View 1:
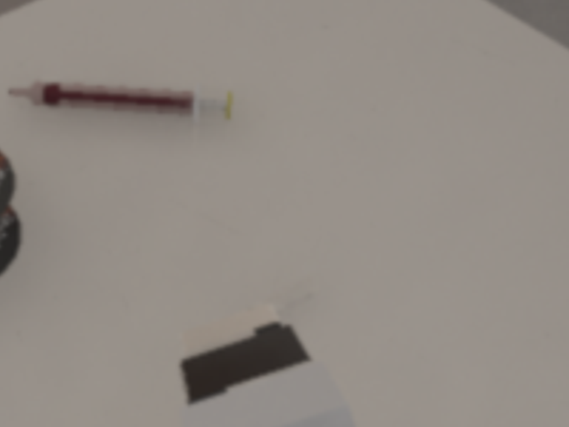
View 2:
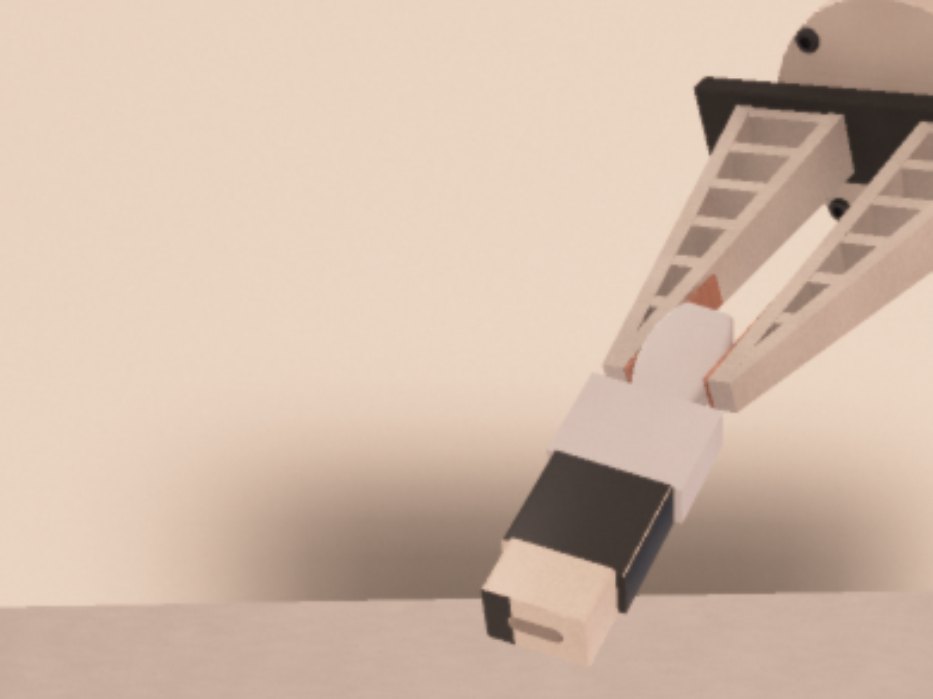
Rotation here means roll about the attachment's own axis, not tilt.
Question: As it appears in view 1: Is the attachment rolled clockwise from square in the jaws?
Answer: no
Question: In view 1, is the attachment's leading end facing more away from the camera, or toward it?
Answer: away
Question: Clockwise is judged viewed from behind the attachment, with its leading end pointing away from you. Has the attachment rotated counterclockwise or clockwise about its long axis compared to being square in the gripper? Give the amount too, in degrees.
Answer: counterclockwise, 17°
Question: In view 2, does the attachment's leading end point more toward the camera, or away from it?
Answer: toward
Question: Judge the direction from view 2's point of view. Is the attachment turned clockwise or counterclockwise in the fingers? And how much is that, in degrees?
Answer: clockwise, 17°
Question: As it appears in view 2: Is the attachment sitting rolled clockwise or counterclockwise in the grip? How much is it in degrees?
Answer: clockwise, 17°
